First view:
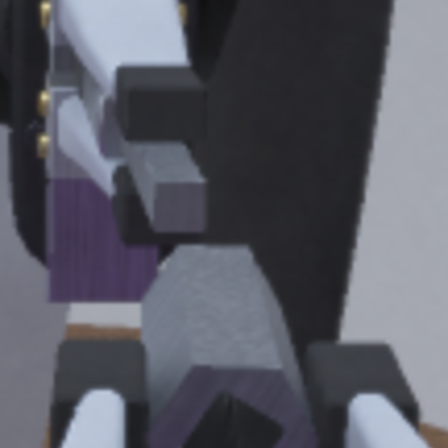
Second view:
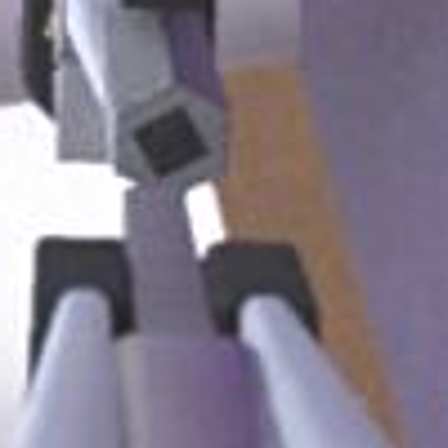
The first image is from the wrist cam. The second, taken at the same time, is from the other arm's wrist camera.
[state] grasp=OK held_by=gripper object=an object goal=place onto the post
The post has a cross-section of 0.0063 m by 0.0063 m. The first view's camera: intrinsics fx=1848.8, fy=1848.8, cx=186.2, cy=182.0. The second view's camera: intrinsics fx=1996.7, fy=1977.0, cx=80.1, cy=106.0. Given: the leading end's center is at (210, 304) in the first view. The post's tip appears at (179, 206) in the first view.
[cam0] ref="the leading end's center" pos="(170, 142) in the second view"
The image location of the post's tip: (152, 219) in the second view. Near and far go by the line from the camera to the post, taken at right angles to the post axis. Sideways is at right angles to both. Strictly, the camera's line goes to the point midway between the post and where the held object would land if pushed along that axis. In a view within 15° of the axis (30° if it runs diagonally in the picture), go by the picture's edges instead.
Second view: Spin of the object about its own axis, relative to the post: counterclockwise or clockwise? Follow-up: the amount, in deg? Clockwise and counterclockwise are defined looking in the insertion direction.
Clockwise, 31°
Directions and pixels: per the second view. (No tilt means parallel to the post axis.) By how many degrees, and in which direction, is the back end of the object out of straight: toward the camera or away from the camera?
5°, toward the camera
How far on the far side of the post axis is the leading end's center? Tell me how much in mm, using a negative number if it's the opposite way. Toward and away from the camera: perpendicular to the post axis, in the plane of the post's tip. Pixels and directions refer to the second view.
0.6
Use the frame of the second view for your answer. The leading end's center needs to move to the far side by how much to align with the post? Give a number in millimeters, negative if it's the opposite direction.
-0.6
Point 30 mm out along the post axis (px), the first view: (211, 273)
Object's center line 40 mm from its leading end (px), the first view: (231, 430)
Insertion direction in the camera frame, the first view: [-0.12, -0.23, 0.97]
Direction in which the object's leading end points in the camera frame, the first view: [-0.03, -0.21, 0.98]
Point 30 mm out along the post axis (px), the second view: (141, 143)
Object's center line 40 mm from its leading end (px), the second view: (151, 43)
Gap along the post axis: 30.5 mm
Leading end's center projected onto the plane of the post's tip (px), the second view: (186, 219)
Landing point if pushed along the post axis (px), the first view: (178, 232)
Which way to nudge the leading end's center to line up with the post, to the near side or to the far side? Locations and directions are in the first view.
Near side
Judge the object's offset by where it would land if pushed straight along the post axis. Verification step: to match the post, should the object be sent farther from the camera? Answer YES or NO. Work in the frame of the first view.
NO
